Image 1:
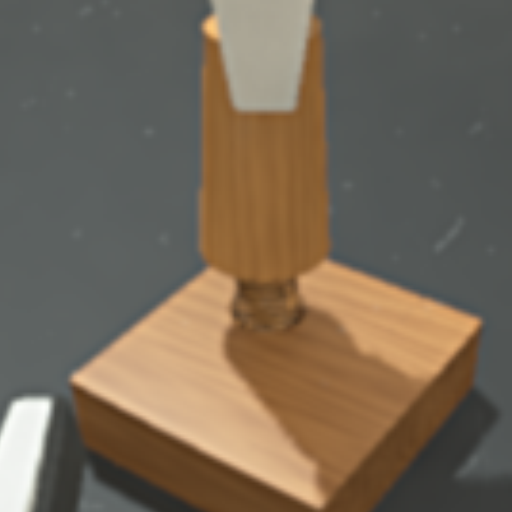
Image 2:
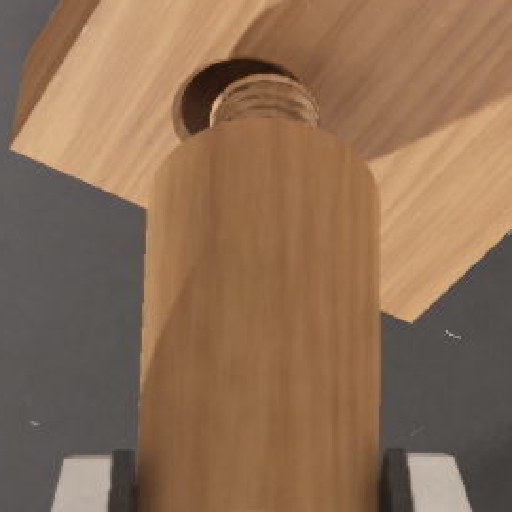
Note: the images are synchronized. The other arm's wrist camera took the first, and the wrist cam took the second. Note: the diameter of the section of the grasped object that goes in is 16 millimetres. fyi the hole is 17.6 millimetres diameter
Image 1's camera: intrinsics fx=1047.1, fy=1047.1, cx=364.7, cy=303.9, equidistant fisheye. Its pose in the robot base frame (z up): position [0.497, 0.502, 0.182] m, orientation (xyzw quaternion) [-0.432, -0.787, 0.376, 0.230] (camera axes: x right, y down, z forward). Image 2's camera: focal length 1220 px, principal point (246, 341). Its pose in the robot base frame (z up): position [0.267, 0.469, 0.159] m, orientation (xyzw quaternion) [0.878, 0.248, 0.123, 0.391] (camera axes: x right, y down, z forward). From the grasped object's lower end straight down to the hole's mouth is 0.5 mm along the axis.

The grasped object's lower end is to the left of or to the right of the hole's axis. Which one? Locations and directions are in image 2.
Right
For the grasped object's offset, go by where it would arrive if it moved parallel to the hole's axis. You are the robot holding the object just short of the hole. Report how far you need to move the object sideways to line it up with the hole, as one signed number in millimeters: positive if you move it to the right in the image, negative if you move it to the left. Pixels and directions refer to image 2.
-4 mm
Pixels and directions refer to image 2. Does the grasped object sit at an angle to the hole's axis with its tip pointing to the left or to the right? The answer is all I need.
Right
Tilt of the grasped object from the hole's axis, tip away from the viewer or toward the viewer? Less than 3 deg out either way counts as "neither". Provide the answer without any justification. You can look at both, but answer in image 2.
neither
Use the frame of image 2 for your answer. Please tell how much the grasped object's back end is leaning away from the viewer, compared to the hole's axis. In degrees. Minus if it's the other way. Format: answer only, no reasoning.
0
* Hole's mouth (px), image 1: (267, 307)
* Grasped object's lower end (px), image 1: (266, 314)
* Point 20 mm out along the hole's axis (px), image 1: (265, 242)
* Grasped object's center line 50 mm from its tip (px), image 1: (263, 135)
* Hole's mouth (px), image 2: (241, 114)
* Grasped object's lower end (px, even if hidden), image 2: (266, 115)
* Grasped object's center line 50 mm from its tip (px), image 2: (260, 382)
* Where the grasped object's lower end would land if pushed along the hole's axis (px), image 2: (265, 113)
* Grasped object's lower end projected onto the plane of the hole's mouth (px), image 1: (266, 316)
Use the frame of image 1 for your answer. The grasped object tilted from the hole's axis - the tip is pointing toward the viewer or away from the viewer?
Toward
